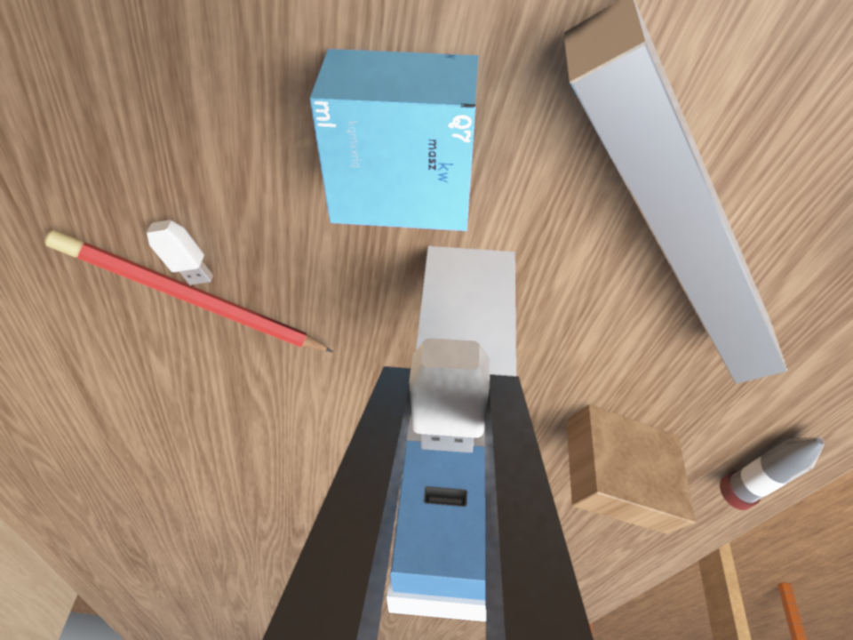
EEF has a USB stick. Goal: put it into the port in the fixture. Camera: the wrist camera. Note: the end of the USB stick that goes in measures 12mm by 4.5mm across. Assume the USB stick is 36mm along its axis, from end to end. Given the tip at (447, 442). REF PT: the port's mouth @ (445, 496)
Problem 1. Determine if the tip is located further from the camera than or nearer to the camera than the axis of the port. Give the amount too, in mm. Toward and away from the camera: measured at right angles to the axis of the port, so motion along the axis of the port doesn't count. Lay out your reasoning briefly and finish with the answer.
Tip at (447, 442), port at (445, 496)
Gap along the axis ≈ 44.8 mm
Pushed straight in, it lands at (441, 515)
Its miss has a component of 18.9 px nearer to the camera
Scale that way ≈ 3.26 px/mm
Offset = 18.9 / 3.26 = 5.8 mm
=> nearer, 5.8 mm

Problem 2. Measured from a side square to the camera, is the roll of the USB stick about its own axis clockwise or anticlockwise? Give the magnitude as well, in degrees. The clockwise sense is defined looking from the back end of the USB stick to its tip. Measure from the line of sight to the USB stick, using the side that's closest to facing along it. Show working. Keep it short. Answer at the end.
Across its tip, its midline runs from (422, 440) to (472, 444)
Square to the camera, that would run from (421, 441) to (472, 443)
So it's rolled about 2° clockwise
=> clockwise, 2°

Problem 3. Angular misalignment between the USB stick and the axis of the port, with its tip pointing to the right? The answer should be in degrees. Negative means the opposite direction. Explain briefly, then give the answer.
Tip at (447, 442)
30 mm back along its center line: (450, 370)
If it were straight, that would be at (452, 371)
The difference has a component of 2.7 px to the left
At about 5.05 px/mm, that's 2.7 / 5.05 = 0.5 mm
Its back end leans asin(0.5 / 30) = 1° that way, so its tip points to the right
=> 1

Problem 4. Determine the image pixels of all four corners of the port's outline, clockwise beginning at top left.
(426, 487), (466, 490), (465, 505), (424, 502)

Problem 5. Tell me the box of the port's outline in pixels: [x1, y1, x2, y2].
[424, 487, 466, 505]

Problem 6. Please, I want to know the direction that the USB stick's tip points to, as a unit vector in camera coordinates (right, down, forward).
[0.01, 0.63, 0.78]

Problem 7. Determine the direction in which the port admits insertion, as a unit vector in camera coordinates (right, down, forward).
[-0.01, 0.63, 0.78]

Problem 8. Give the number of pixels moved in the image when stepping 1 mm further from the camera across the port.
3.2
